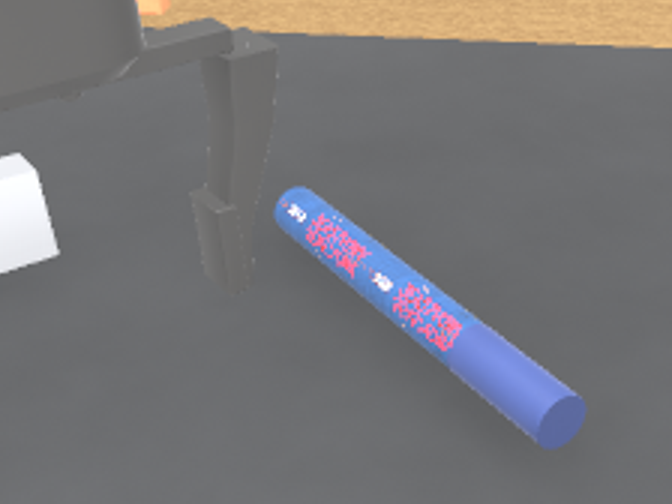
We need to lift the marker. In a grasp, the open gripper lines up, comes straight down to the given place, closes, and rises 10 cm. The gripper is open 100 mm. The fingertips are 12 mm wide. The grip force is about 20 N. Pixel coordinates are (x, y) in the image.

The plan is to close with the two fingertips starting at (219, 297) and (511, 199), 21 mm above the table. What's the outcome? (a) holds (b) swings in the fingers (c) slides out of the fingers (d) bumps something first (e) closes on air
e
